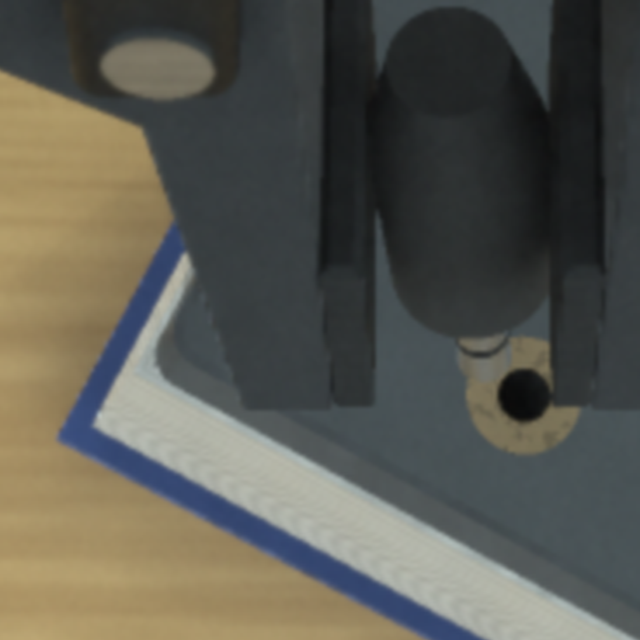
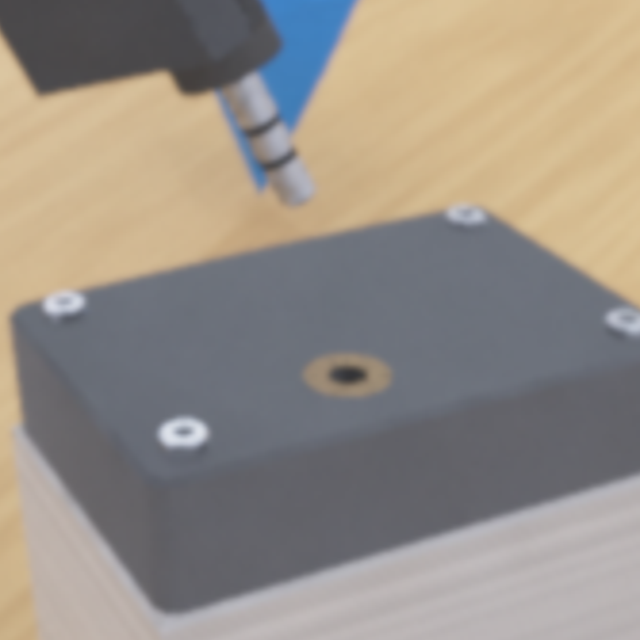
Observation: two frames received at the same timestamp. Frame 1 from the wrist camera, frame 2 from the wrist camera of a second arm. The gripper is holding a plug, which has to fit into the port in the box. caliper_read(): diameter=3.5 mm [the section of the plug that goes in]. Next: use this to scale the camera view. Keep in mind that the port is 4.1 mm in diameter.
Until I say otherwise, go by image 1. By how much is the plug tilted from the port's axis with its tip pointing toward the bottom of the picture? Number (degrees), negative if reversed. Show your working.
Tip at (484, 360)
30 mm back along its center line: (456, 128)
If it were straight, that would be at (607, 298)
The difference has a component of 172.5 px toward the top of the picture
At about 18.63 px/mm, that's 172.5 / 18.63 = 9.3 mm
Its tail end leans asin(9.3 / 30) = 18° that way, so its tip points toward the bottom of the picture
So: 18
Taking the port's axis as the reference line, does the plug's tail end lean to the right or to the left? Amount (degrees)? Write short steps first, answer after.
Tip at (484, 360)
30 mm back along its center line: (456, 128)
If it were straight, that would be at (607, 298)
The difference has a component of 140.1 px to the left
At about 18.08 px/mm, that's 140.1 / 18.08 = 7.7 mm
Its tail end leans asin(7.7 / 30) = 15° that way, so its tip points to the right
So: Left, 15°
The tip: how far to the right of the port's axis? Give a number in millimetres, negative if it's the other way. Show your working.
Tip at (484, 360), port at (524, 395)
Gap along the axis ≈ 21.5 mm
Pushed straight in, it lands at (420, 393)
Its miss has a component of 103.3 px to the left
Scale that way ≈ 13.2 px/mm
Offset = 103.3 / 13.2 = 7.8 mm
So: -7.8
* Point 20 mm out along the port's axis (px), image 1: (594, 366)
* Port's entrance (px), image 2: (347, 375)
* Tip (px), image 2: (300, 199)
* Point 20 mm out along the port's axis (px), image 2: (347, 188)
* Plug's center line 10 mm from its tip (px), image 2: (251, 105)
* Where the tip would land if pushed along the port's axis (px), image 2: (303, 407)
